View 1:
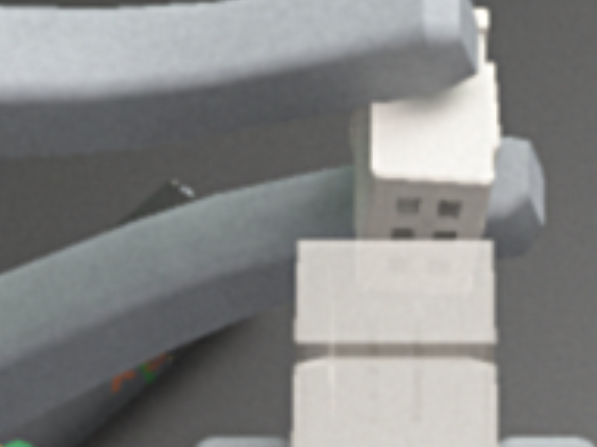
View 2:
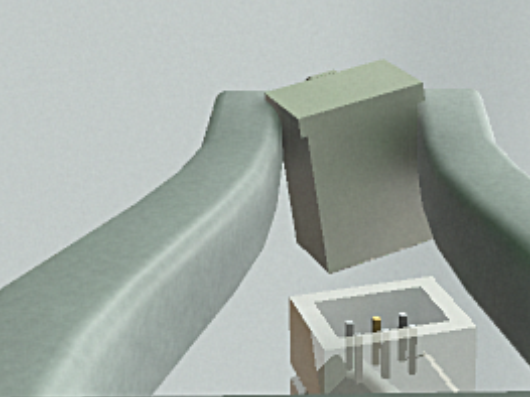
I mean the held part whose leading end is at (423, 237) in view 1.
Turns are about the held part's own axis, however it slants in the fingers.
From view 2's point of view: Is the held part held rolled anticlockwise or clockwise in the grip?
anticlockwise

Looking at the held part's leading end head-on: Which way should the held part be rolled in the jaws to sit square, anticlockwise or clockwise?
anticlockwise

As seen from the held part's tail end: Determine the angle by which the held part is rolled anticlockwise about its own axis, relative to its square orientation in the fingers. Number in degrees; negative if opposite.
24
